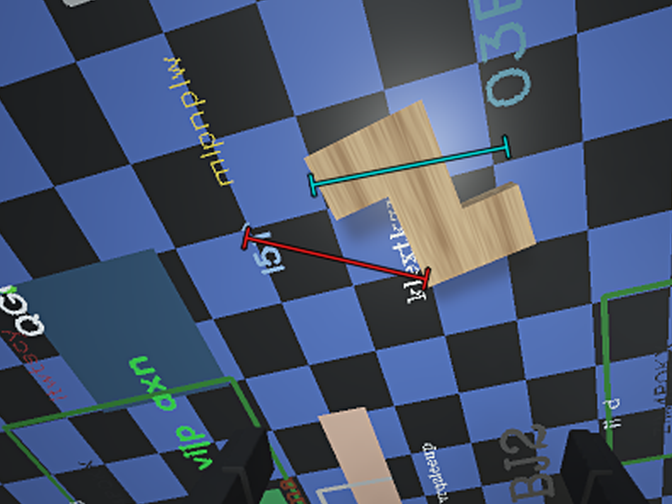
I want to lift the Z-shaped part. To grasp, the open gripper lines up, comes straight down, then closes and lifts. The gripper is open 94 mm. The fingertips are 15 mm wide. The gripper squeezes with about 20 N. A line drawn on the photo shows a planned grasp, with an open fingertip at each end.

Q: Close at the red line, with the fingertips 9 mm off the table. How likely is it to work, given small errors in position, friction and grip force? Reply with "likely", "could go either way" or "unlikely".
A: unlikely
